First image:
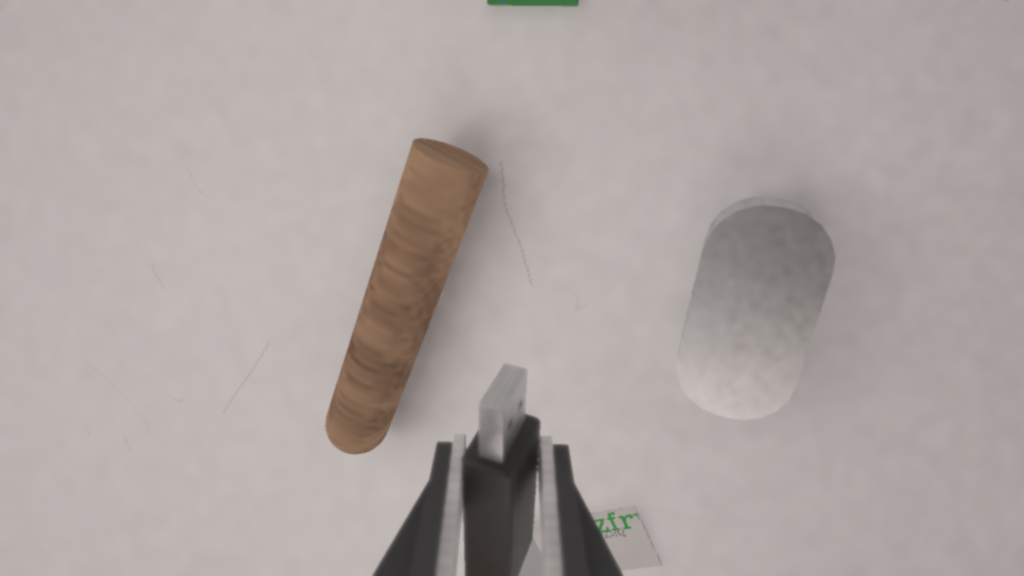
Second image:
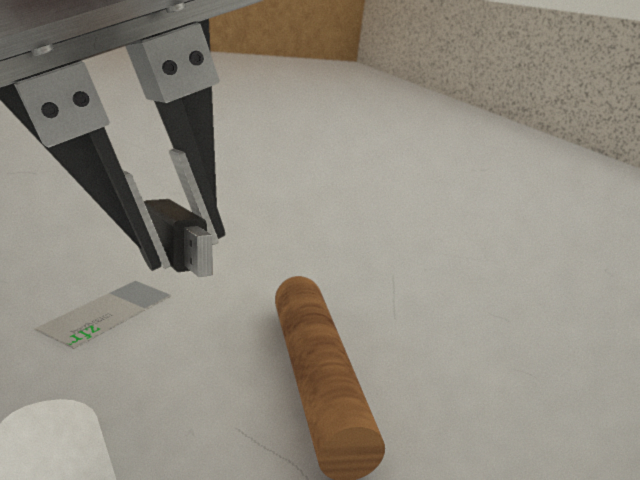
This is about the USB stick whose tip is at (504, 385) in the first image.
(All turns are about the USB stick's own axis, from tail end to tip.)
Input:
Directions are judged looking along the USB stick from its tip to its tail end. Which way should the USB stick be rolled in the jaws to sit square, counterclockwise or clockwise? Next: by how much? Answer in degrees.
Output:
counterclockwise, 20°
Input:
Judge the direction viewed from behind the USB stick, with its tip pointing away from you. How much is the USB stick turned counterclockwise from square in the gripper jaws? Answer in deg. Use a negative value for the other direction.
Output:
20
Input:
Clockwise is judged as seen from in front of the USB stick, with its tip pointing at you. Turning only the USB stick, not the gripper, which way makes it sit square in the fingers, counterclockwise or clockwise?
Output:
counterclockwise
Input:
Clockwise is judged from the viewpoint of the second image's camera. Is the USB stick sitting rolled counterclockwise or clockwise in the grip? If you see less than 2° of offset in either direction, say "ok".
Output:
clockwise
